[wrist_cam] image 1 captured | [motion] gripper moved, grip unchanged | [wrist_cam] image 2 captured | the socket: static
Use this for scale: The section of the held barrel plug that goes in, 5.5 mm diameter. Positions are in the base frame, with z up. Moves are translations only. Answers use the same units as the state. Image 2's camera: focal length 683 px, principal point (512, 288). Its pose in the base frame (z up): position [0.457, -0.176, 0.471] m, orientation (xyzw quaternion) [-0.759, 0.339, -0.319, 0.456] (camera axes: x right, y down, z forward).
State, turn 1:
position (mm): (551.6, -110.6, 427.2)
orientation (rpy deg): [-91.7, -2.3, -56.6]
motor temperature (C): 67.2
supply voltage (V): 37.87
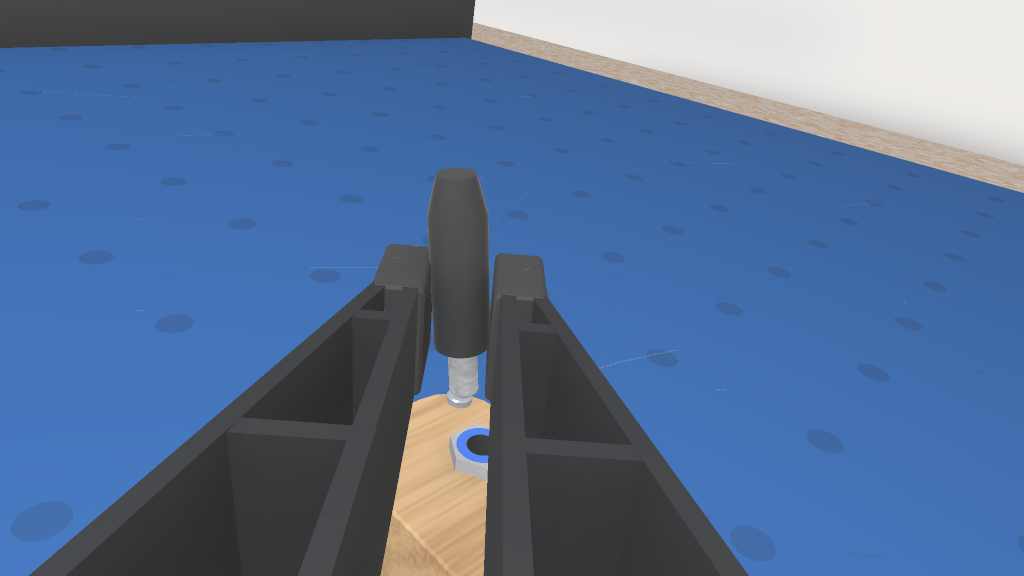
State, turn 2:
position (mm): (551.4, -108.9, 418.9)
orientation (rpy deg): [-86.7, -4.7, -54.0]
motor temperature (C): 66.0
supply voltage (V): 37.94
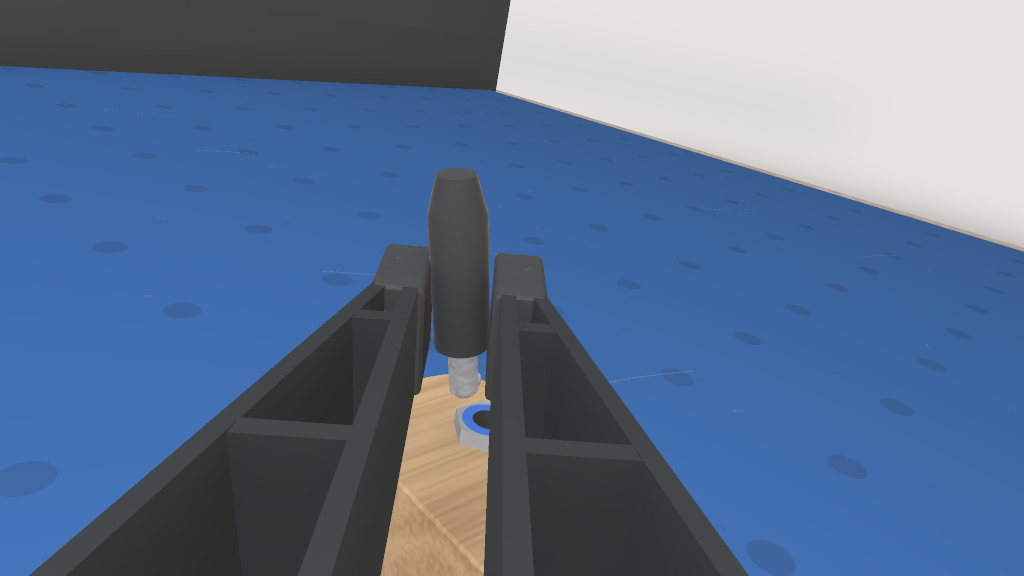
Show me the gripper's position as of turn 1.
(551.6, -110.6, 427.2)
